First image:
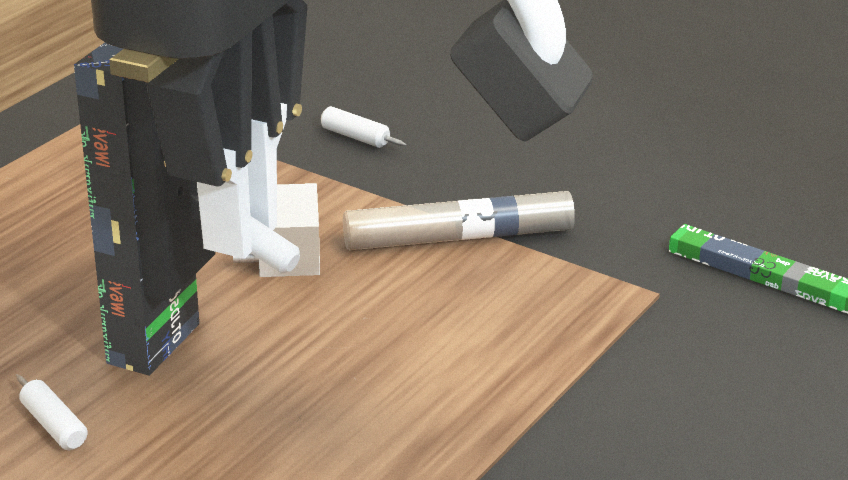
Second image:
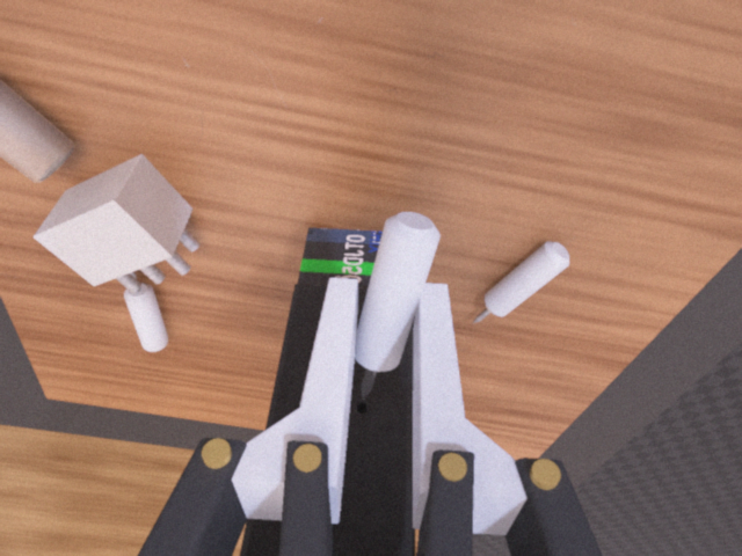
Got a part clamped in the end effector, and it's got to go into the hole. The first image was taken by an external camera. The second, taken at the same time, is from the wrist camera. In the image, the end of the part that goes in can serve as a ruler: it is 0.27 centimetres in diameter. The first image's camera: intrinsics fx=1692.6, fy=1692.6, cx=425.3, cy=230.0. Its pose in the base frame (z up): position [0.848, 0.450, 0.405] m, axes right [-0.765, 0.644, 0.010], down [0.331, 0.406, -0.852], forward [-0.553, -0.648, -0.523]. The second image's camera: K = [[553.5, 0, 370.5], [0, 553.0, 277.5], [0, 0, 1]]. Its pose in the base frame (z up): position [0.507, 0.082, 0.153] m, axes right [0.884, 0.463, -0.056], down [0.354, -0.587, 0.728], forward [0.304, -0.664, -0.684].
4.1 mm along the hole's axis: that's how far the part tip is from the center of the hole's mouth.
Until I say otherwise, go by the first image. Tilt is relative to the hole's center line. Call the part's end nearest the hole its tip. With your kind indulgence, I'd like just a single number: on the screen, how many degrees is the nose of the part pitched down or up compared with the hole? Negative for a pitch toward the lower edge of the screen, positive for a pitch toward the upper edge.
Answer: +18°

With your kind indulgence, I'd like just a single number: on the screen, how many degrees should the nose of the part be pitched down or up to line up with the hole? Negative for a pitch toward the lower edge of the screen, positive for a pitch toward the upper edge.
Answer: -18°

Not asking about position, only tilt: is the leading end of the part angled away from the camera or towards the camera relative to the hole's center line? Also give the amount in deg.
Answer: 0 degrees

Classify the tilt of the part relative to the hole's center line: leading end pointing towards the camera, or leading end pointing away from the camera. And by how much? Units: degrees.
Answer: 0 degrees
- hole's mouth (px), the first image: [180, 191]
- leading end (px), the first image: [189, 193]
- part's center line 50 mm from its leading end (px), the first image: [291, 261]
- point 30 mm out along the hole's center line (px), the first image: [250, 208]
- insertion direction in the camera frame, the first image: [-0.92, -0.22, 0.33]
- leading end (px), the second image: [363, 399]
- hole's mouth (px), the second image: [362, 407]
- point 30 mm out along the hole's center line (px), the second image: [363, 336]
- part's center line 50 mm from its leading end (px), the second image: [414, 224]
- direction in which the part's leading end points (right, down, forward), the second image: [-0.21, 0.82, 0.52]
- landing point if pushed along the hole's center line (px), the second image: [362, 407]
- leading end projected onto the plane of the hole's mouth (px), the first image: [180, 191]
